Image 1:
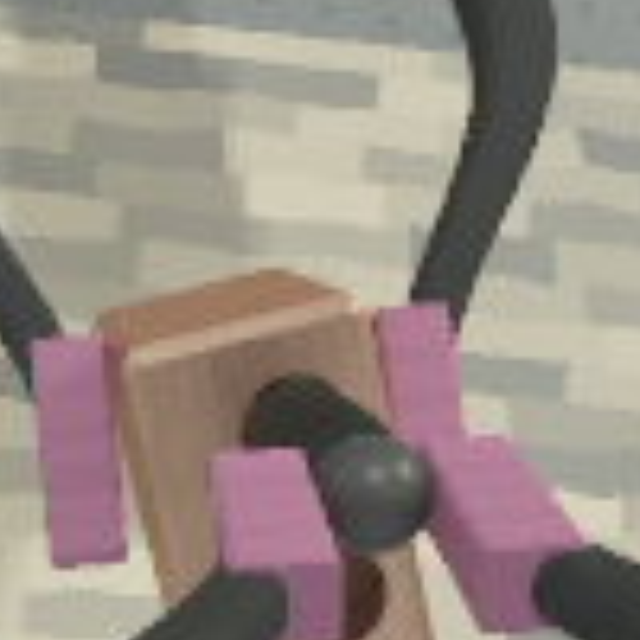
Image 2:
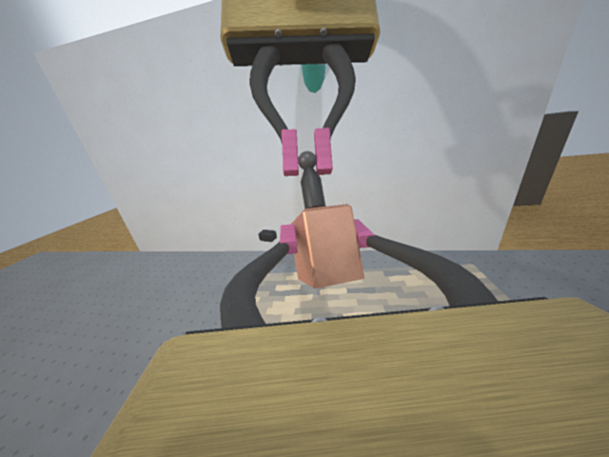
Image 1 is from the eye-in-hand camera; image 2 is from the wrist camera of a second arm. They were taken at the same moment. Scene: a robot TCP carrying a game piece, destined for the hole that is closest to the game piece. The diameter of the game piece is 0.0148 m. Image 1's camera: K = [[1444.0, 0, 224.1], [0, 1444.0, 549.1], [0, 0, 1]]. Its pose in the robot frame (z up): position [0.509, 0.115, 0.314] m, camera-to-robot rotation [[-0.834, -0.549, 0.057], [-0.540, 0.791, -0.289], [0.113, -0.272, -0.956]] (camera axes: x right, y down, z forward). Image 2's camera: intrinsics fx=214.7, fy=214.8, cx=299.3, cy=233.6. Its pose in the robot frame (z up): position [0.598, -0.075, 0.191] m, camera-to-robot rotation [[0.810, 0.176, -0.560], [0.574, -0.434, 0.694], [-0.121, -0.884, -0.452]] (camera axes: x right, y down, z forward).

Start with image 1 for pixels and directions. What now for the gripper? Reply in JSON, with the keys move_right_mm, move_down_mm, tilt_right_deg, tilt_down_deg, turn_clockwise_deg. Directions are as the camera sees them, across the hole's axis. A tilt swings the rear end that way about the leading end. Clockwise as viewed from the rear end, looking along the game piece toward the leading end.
{"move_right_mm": 0.1, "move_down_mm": 0.0, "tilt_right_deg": 0, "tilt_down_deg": 0, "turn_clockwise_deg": 0}
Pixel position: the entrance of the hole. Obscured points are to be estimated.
x=297, y=431
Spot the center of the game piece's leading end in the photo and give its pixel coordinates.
x=299, y=434
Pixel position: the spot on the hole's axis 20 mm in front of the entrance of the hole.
x=334, y=462
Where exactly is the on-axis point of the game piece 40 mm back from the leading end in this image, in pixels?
x=385, y=506
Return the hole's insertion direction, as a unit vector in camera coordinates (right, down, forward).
[-0.17, -0.26, 0.95]
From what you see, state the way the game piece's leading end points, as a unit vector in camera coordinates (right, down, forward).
[-0.18, -0.27, 0.95]
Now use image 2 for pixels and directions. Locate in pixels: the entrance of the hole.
x=315, y=211
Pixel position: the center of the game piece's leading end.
x=315, y=208
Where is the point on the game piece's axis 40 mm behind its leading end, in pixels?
x=306, y=153
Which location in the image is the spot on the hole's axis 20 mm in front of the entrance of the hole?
x=311, y=183
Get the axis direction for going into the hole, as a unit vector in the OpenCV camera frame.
[0.16, 0.98, -0.07]
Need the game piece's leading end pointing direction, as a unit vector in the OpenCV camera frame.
[0.16, 0.98, -0.08]
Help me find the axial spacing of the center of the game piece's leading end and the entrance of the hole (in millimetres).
1.9 mm
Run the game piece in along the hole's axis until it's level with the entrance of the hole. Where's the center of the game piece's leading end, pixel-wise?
x=315, y=211
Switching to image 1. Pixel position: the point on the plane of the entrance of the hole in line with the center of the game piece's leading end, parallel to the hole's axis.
x=296, y=431
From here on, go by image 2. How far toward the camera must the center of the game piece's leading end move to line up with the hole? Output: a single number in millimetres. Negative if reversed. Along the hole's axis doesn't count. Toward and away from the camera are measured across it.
0.0
